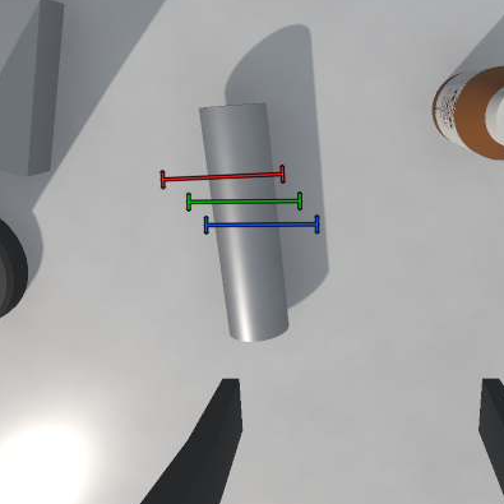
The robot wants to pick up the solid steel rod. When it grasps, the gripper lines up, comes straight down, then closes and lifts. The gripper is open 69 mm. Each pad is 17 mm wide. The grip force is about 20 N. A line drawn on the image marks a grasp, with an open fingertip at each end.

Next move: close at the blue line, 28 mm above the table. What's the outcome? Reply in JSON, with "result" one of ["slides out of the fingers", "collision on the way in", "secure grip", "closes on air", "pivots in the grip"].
{"result": "slides out of the fingers"}
